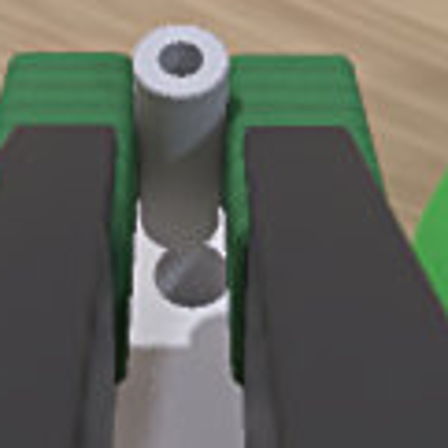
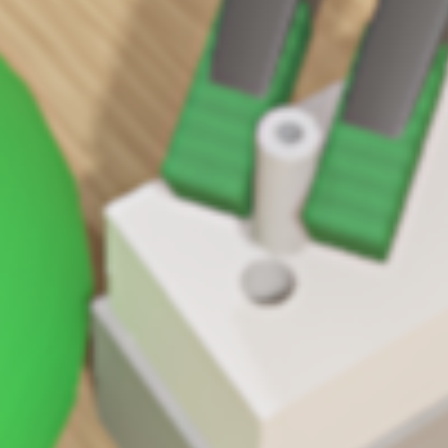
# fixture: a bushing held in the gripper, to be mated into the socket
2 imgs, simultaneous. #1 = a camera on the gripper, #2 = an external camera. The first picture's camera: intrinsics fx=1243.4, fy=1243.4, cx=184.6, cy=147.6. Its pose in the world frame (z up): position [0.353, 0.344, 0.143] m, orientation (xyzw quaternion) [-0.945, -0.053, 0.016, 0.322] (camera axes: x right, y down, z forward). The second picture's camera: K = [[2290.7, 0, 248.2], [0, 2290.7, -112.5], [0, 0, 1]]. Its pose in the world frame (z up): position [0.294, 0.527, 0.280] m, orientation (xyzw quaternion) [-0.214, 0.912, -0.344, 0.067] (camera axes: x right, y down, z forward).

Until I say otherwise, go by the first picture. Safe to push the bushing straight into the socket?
Not yet. Shift the bushing 1 mm right and 1 mm farther from the camera. Then slide it straight in.
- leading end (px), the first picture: (180, 216)
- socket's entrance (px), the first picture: (192, 274)
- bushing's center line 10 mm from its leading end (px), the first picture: (180, 140)
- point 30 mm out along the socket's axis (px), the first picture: (196, 35)
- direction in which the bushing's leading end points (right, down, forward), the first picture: [-0.01, 0.60, 0.80]
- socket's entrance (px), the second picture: (268, 282)
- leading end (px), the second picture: (282, 233)
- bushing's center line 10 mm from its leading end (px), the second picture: (285, 181)
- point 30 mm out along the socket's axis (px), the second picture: (276, 131)
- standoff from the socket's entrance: 10 mm
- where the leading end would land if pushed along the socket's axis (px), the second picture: (279, 279)
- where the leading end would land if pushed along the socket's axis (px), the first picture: (180, 281)
